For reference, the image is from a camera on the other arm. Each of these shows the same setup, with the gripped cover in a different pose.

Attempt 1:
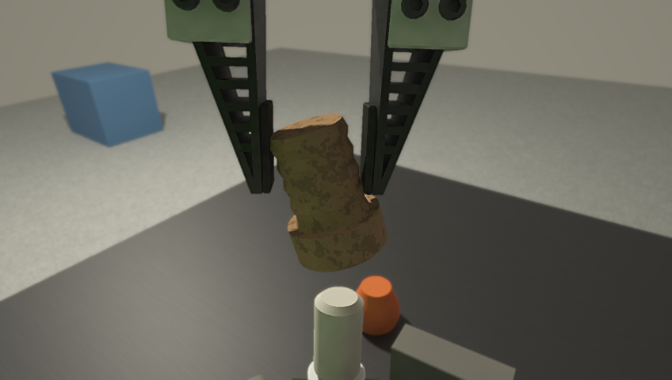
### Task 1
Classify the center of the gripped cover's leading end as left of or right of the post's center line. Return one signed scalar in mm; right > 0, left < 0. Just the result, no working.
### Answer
0.4

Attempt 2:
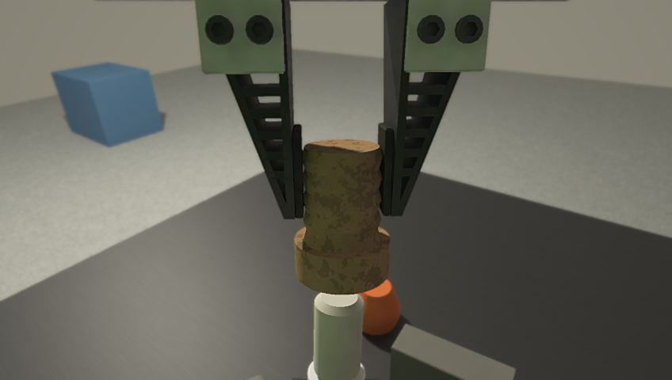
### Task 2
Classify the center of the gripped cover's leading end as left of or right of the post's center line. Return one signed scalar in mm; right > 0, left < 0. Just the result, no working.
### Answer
0.6

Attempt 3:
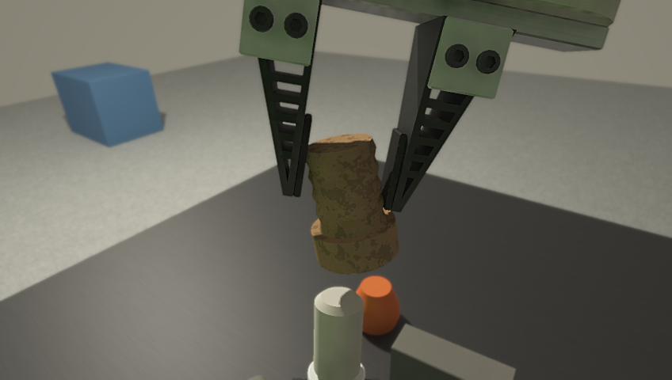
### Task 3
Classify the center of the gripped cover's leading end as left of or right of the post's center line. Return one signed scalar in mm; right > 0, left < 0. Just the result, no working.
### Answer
5.2

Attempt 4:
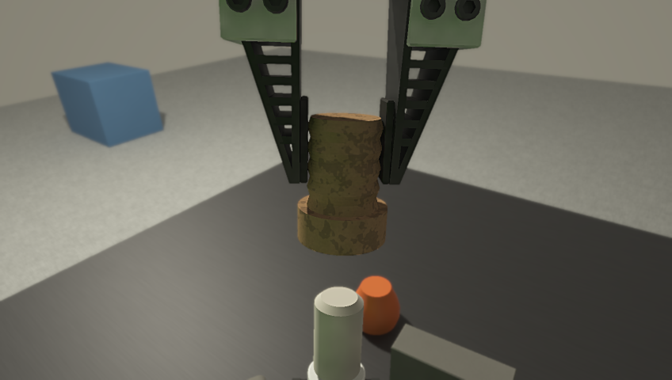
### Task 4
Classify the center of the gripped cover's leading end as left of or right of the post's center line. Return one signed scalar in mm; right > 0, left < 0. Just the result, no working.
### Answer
0.0

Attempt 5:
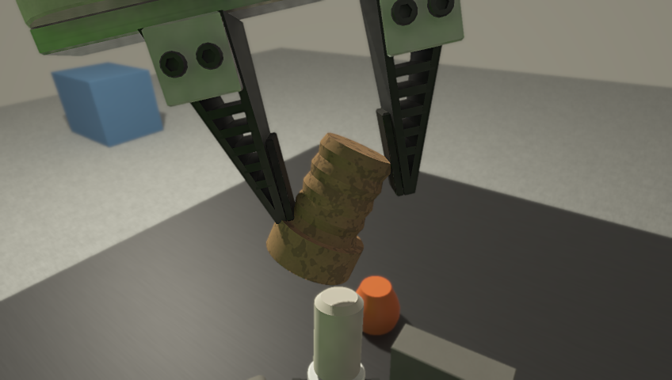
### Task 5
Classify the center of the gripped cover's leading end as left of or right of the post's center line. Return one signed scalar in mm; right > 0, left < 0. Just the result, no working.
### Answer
-9.7

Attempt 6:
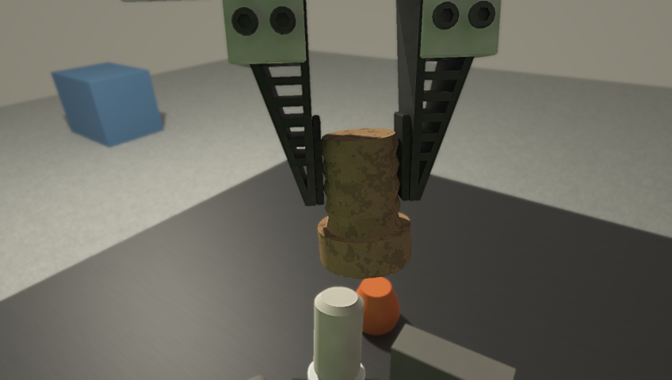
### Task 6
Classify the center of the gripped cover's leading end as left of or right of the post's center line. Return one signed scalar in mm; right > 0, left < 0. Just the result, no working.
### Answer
7.4

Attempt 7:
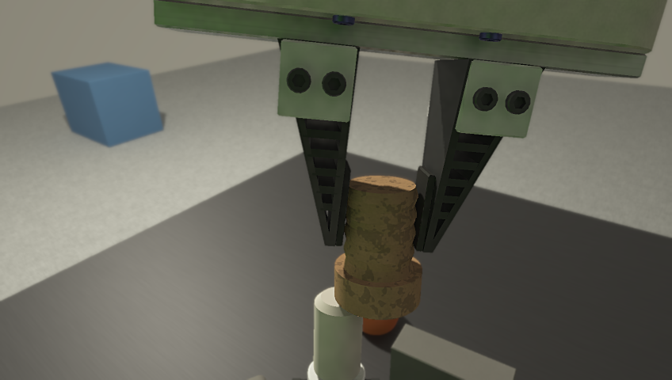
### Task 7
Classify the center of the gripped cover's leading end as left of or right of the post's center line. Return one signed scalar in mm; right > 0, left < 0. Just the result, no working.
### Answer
11.7
